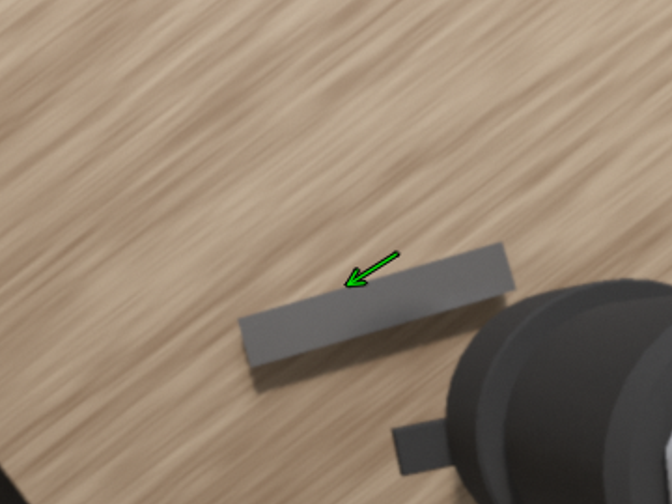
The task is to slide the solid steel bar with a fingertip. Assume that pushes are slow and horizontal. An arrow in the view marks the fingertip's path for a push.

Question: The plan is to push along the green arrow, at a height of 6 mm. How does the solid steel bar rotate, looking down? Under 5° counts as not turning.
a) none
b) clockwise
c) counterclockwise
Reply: a
